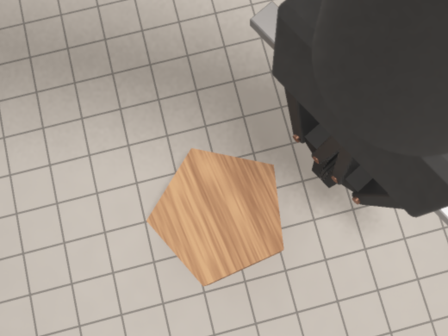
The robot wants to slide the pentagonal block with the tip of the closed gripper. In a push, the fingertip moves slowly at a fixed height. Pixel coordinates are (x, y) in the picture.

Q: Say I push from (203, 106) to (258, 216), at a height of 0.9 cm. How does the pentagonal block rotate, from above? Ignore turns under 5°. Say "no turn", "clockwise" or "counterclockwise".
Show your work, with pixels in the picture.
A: In the picture, it goes mostly down.
The center of mass is at (221, 216).
The push's line passes right of the center of mass.
Pushing down, right of the center of mass, turns it clockwise.
Answer: clockwise
